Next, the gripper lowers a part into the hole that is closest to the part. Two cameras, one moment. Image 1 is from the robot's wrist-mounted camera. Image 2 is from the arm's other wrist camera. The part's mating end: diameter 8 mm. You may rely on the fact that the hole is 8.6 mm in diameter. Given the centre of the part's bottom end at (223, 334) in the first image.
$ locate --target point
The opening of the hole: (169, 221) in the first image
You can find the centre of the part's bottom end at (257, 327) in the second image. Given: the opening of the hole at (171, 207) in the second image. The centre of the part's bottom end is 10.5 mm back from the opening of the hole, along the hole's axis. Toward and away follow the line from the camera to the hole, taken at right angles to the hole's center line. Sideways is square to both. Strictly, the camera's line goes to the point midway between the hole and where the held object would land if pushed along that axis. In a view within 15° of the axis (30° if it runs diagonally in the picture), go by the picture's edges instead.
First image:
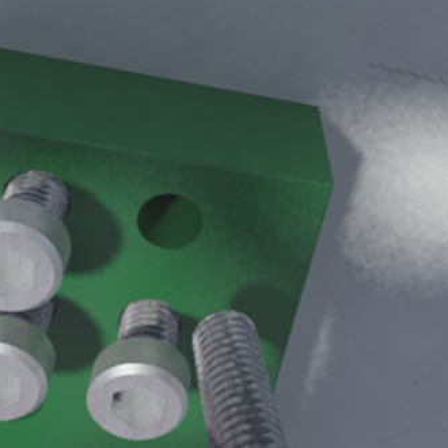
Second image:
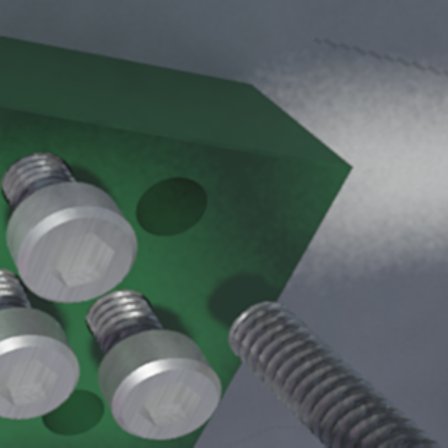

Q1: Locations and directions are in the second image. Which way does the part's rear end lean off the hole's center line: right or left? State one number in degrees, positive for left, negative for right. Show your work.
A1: Leading end at (257, 327)
10 mm back along its center line: (324, 392)
If it were straight, that would be at (309, 394)
The difference has a component of 13.5 px right
At about 10.06 px/mm, that's 13.5 / 10.06 = 1.3 mm
Its rear end leans asin(1.3 / 10) = 7° that way, so its leading end points left
Answer: -7

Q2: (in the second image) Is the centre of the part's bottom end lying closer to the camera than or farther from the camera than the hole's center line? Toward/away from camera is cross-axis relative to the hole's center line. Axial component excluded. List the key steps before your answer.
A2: The second image: leading end at (257, 327), hole at (171, 207)
The first image: leading end at (223, 334), hole at (169, 221)
Let g be the gap along the axis, d the offset away from the second image's camera, and s the offset to the right in the second image
s ≈ -0.7 mm
In the second image it looks 15.8 mm out along the axis: 0.67 g + 0.74 d = 15.8
In the first image it looks 8.5 mm across the axis (right is positive): 0.76 d + 0.65 s = 8.5
Solving: g = 10.6 mm, d = 11.8 mm
Answer: farther
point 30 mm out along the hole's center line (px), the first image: (143, 401)
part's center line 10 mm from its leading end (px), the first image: (236, 395)
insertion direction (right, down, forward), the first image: [-0.02, -0.41, 0.91]
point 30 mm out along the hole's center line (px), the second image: (321, 398)
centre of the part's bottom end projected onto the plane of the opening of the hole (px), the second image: (212, 269)
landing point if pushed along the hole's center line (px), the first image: (225, 280)

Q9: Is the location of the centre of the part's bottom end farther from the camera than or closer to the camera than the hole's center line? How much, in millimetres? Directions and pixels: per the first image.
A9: 8.7 mm farther
